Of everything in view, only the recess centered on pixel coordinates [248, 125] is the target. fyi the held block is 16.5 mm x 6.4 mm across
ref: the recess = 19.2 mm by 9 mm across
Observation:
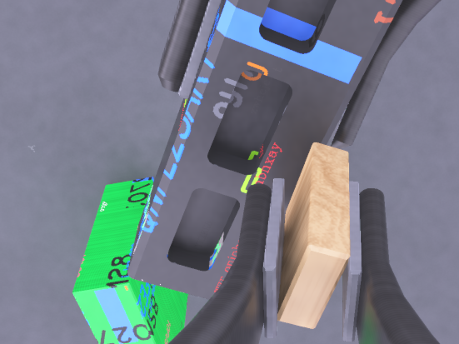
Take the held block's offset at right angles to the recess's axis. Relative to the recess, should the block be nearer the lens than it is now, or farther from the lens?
Nearer

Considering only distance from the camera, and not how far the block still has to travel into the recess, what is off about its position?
It is too far from the camera

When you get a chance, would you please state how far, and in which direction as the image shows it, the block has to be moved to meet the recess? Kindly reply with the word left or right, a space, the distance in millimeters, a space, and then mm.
left 11 mm

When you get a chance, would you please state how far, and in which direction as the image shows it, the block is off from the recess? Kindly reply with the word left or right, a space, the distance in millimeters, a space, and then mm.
right 11 mm

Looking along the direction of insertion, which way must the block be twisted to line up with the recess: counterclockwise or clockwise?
clockwise

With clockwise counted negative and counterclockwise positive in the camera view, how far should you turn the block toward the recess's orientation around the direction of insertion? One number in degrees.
-6°

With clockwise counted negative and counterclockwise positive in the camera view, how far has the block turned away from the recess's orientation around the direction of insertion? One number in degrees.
+6°

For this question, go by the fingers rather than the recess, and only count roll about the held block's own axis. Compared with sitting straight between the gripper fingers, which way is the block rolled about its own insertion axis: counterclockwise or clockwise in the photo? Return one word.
clockwise

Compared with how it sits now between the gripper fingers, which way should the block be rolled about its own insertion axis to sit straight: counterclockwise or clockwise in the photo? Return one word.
counterclockwise

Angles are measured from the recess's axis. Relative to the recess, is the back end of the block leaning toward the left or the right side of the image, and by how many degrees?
Toward the left side, 4 degrees

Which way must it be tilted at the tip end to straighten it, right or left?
left

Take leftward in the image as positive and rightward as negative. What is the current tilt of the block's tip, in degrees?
-4°
